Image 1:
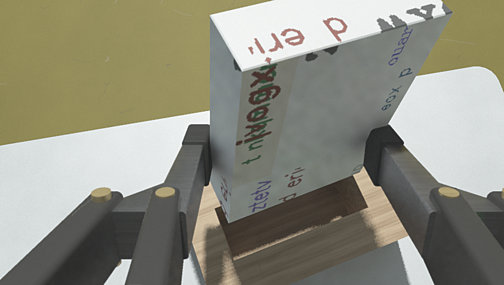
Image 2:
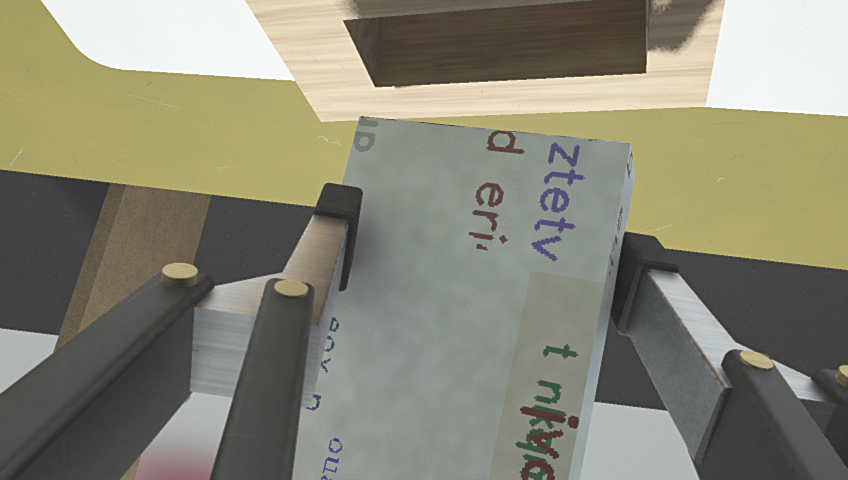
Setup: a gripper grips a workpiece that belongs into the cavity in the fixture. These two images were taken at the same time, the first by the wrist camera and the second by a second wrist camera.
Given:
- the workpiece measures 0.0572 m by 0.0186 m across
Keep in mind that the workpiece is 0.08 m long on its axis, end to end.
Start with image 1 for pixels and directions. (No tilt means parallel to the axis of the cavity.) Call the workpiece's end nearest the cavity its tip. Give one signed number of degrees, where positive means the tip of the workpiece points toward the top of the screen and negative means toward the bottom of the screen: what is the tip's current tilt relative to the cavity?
-14
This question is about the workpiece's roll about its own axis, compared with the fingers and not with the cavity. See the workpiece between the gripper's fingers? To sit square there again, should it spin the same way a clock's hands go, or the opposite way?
It should spin the same way as a clock's hands, by 24°.
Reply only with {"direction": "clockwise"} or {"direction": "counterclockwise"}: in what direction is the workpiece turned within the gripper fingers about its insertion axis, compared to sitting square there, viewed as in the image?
{"direction": "counterclockwise"}
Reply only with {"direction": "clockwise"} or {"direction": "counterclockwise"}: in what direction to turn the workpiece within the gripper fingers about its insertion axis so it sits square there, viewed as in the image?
{"direction": "clockwise"}
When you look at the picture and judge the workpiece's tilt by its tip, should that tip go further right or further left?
The tip should go further right.
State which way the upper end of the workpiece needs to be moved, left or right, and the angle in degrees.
Left, 5 degrees
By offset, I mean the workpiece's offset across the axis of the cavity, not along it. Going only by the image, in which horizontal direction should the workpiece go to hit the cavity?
Rightward
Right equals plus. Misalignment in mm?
-3 mm
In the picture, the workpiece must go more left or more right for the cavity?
More right
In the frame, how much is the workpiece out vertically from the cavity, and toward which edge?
9 mm, toward the top edge
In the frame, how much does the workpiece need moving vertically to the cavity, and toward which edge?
9 mm, toward the bottom edge
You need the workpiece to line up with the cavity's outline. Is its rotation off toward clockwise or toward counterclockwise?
It's off toward counterclockwise.
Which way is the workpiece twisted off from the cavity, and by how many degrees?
Counterclockwise, 3°
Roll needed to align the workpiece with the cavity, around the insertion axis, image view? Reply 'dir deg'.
cw 3
